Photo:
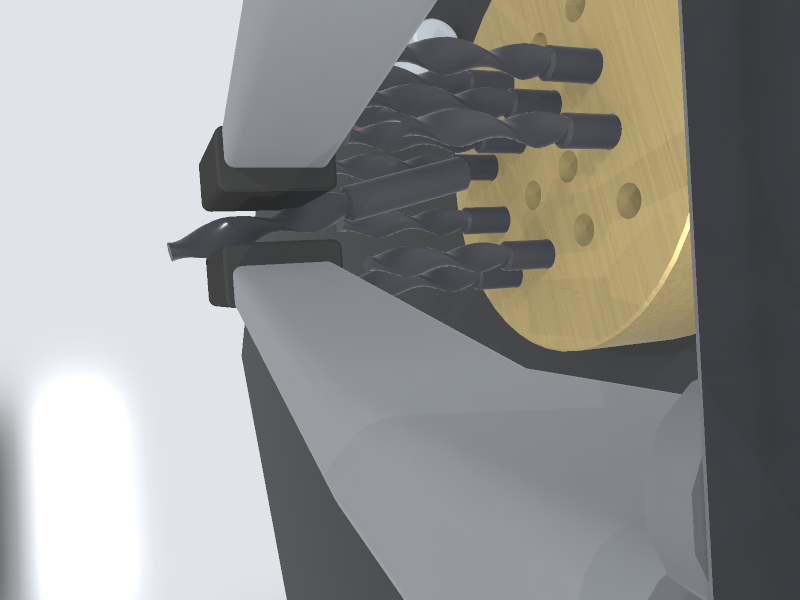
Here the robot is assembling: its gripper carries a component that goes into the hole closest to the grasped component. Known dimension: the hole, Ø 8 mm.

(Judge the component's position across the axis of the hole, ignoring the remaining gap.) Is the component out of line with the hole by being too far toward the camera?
Yes
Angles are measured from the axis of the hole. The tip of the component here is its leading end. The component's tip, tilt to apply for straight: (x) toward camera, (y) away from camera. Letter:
x
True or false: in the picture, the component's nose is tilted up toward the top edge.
True
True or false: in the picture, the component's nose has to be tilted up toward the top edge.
False
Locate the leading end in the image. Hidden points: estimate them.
(463, 172)
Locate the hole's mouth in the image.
(567, 166)
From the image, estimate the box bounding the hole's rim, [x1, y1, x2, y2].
[558, 150, 577, 182]
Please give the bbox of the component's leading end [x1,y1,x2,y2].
[456, 159, 470, 186]
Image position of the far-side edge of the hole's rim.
(558, 166)
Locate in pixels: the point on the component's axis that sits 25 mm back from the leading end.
(365, 199)
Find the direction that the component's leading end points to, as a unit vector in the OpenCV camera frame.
[0.88, -0.30, 0.36]
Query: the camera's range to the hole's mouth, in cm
17.4 cm
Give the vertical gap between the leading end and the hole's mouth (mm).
30
